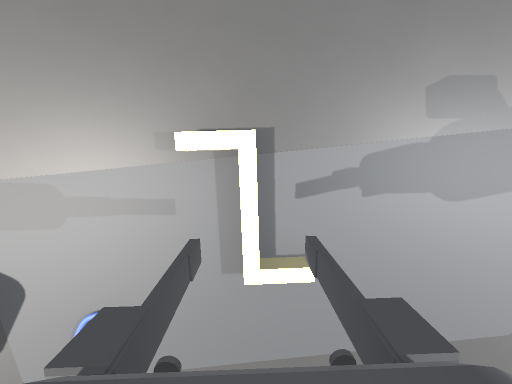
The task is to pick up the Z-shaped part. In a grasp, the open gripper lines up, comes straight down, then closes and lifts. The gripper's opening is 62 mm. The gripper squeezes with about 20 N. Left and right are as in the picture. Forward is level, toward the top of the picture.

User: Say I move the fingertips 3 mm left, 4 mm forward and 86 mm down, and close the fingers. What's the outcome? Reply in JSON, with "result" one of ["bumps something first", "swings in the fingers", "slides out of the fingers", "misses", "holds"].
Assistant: {"result": "holds"}

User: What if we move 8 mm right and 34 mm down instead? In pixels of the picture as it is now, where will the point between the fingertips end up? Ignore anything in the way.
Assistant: (263, 228)

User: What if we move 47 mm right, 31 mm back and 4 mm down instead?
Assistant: (326, 289)

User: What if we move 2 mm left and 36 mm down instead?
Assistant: (250, 227)

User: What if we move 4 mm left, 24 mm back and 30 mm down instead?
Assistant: (247, 260)
